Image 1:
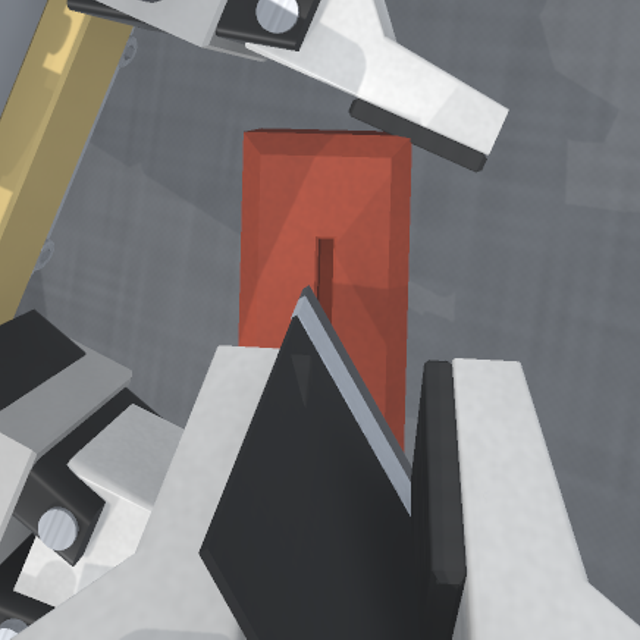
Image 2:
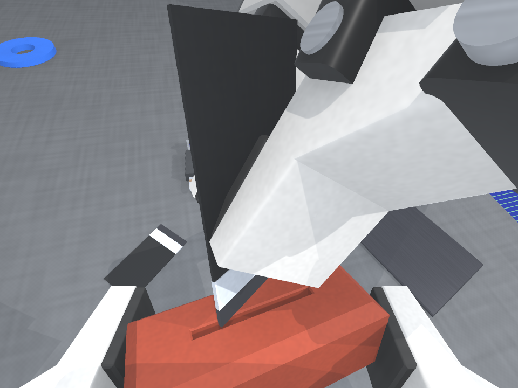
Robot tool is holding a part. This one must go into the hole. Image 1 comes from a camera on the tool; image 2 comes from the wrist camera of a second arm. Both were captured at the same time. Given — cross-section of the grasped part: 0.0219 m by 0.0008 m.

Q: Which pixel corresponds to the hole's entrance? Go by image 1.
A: (323, 348)
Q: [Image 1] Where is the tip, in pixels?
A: (359, 380)
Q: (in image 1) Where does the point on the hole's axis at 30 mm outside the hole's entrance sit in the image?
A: (293, 508)
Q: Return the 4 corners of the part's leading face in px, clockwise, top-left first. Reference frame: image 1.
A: (303, 290), (310, 286), (414, 471), (408, 475)
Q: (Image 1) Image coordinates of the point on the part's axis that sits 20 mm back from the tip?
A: (351, 485)
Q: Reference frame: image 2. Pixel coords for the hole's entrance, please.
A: (255, 310)
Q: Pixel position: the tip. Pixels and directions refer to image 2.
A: (260, 283)
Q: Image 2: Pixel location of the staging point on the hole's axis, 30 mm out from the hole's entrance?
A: (242, 149)
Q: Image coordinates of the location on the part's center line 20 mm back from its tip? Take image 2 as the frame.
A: (256, 191)
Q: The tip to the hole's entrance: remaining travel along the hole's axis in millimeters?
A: 1.7 mm
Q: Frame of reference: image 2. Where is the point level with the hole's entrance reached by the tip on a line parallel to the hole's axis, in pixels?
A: (260, 290)
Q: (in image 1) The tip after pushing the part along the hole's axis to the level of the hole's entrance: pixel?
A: (359, 374)
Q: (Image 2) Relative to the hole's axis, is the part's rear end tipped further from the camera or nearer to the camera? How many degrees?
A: 1° nearer
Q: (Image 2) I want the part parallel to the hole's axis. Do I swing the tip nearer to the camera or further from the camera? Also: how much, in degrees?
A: 1° nearer
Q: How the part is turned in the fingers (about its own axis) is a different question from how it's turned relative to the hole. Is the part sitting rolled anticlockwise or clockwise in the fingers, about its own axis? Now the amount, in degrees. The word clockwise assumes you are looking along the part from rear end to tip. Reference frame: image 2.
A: 32° anticlockwise
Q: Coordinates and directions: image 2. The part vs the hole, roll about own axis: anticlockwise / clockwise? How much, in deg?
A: 31° anticlockwise
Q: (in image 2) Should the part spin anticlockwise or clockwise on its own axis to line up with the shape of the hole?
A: Clockwise
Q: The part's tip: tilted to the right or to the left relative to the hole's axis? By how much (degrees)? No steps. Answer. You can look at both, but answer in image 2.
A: 1° left
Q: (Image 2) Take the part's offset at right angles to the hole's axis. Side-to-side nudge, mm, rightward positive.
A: -1.3 mm
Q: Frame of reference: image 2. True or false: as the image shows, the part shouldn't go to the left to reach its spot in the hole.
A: False
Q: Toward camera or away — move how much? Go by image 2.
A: 4.5 mm toward the camera.
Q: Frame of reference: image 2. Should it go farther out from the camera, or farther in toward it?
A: Farther in toward the camera, 4.5 mm.
